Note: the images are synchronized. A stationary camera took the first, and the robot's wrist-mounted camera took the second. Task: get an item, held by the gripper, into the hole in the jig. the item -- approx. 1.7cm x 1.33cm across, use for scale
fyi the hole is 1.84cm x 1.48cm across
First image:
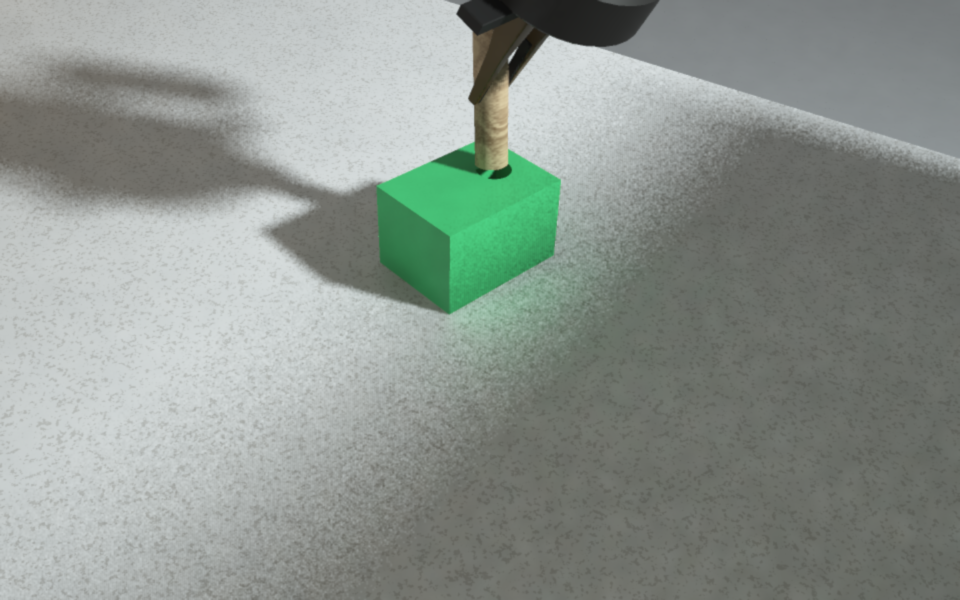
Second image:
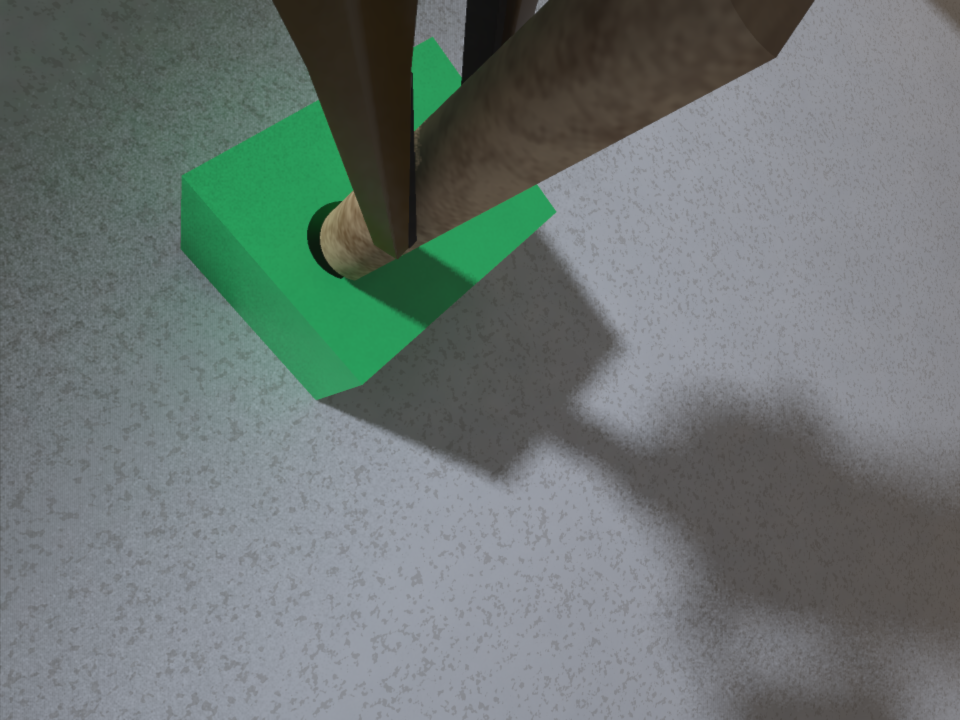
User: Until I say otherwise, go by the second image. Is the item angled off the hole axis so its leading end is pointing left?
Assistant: yes

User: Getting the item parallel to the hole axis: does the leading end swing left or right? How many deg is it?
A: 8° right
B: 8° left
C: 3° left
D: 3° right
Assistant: D

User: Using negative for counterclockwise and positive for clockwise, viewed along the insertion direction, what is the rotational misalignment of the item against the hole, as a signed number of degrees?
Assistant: -9°

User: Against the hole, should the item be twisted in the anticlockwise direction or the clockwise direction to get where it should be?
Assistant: clockwise

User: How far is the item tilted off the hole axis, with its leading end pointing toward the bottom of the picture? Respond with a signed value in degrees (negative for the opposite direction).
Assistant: -5

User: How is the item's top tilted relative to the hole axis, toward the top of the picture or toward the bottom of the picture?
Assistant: down

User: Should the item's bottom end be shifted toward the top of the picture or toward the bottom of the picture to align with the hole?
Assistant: up

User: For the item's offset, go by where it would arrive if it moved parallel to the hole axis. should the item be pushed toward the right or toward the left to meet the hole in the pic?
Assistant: toward the left

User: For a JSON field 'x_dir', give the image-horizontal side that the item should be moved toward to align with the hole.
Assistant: left

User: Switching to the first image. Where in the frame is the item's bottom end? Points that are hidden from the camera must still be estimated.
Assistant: (491, 162)

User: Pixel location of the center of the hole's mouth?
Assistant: (493, 169)

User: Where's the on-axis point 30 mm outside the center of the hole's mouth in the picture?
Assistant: (496, 116)

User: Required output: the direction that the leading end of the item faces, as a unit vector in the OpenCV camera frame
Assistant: [0.02, 0.82, 0.58]

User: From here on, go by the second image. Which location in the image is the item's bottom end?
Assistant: (359, 242)

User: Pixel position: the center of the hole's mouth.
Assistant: (349, 240)

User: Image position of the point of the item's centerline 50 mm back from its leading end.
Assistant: (472, 163)

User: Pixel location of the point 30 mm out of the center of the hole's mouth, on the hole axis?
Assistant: (394, 186)

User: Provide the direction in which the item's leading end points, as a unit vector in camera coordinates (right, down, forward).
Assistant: [-0.51, 0.05, 0.86]

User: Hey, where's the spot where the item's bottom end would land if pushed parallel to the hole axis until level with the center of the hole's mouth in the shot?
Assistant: (355, 247)

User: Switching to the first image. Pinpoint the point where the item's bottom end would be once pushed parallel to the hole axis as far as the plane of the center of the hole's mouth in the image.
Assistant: (491, 167)
